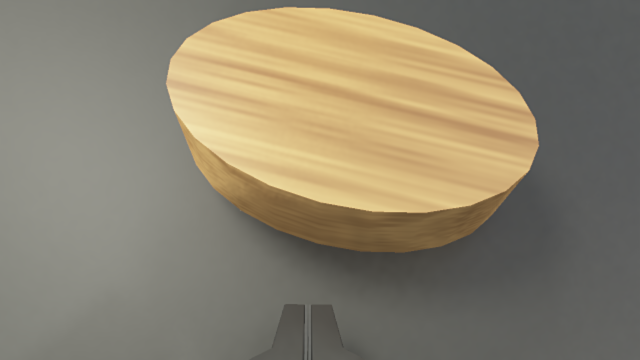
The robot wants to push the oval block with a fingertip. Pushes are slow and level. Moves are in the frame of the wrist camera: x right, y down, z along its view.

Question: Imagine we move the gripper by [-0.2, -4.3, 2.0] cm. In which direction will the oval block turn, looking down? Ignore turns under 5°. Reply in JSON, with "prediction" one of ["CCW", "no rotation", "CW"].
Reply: {"prediction": "CW"}

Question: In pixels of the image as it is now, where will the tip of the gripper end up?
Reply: [300, 165]

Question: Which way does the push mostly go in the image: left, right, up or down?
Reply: up

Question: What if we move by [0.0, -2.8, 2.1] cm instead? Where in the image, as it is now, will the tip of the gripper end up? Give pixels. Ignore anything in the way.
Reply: [309, 215]

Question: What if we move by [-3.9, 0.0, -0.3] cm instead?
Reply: [143, 340]
